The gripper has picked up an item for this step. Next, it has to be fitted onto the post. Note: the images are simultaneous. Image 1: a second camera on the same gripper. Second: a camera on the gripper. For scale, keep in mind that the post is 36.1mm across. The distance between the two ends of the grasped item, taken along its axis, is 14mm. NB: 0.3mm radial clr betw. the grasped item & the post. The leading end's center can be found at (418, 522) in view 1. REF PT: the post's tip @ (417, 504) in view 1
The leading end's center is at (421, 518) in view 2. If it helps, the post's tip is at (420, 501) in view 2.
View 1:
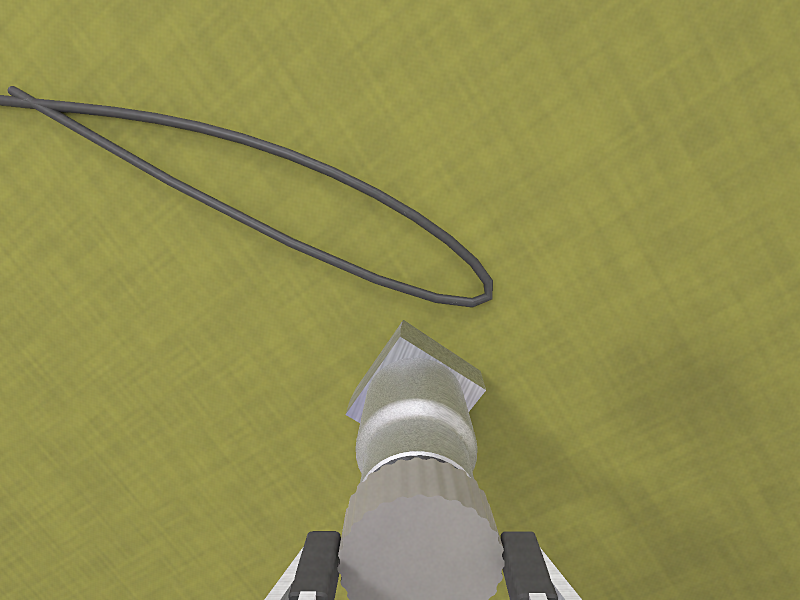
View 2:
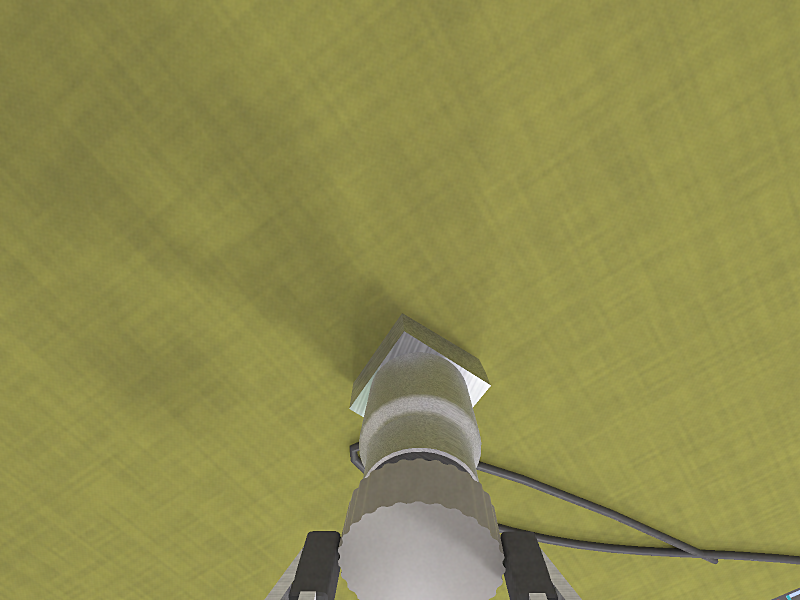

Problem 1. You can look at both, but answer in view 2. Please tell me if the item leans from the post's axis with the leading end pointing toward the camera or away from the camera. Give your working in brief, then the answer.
If it were straight, the item would be seen about 46° from end-on
It's seen about 49° from end-on
Its tail end leans 49 - 46 = 3° away from the camera, so its leading end points toward the camera
Final answer: toward
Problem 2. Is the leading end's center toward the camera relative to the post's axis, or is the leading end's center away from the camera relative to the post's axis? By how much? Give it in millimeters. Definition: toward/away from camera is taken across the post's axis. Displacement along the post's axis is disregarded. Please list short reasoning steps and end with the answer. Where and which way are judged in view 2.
View 2: leading end at (421, 518), post at (420, 501)
View 1: leading end at (418, 522), post at (417, 504)
Let g be the gap along the axis, d the offset away from view 2's camera, and s the offset to the right in view 2
s ≈ 0.0 mm
In view 2 it looks 4.2 mm out along the axis: 0.7 g + 0.71 d = 4.2
In view 1 it looks 4.2 mm out along the axis: 0.69 g - 0.72 d = 4.2
Solving: g = 6.0 mm, d = 0.0 mm
Final answer: 0.0 mm
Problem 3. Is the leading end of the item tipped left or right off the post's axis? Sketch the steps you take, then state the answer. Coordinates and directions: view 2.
Leading end at (421, 518)
10 mm back along its center line: (420, 552)
If it were straight, that would be at (421, 550)
The difference has a component of 1.2 px left
At about 3.92 px/mm, that's 1.2 / 3.92 = 0.3 mm
Its tail end leans asin(0.3 / 10) = 2° that way, so its leading end points right
Final answer: right
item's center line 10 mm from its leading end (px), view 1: (420, 553)
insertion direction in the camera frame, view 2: [0.04, -0.28, 0.96]
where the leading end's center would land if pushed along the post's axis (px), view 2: (420, 500)
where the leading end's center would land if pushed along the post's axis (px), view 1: (417, 505)
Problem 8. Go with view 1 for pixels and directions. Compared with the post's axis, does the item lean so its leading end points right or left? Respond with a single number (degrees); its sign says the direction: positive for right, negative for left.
-2
